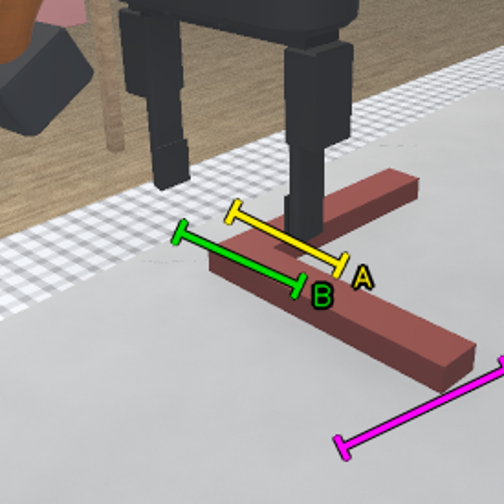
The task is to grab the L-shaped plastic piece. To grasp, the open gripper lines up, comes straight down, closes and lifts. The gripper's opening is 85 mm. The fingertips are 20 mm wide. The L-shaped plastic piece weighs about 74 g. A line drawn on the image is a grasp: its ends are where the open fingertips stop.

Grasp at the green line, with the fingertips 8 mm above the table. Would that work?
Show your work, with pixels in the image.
Open fingertips: [179, 232] and [298, 286]
Way in: a finger hits the L-shaped plastic piece at [312, 269].
Answer: No.
